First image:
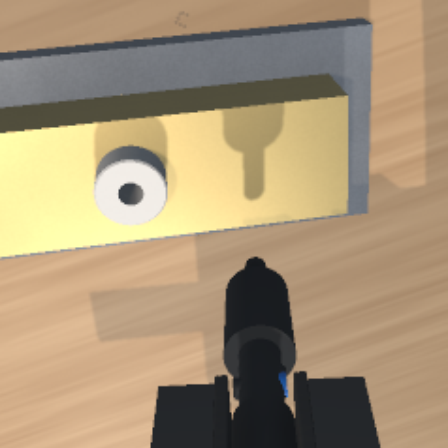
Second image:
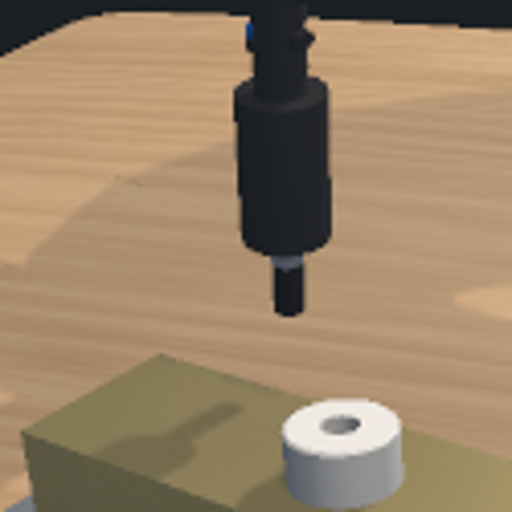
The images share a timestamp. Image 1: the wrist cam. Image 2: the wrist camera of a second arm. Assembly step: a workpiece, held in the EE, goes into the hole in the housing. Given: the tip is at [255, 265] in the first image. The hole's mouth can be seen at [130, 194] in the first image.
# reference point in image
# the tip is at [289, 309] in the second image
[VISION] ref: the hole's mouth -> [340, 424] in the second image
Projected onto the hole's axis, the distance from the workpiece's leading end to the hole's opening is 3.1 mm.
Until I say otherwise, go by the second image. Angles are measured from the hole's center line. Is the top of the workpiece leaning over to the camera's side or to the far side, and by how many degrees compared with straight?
To the camera's side, 8.7 degrees.
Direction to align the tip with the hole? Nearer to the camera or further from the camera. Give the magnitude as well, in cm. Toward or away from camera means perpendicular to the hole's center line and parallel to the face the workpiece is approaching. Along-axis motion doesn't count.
nearer, 3.0 cm
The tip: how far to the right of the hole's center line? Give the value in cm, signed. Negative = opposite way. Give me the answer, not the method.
-0.5
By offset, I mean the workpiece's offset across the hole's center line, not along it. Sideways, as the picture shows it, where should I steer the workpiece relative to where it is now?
Further right
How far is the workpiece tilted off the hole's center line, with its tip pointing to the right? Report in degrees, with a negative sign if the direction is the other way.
-1.6
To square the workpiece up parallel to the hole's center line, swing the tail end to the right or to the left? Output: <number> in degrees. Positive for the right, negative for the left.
-1.6
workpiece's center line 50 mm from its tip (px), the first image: [263, 423]
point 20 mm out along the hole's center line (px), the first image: [129, 243]
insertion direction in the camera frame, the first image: [-0.14, -0.46, 0.87]
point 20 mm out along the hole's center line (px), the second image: [330, 276]
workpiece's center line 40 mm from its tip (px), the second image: [279, 45]
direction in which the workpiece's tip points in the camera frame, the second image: [-0.05, 0.76, 0.65]
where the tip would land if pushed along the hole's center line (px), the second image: [291, 329]
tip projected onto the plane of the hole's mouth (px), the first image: [253, 258]
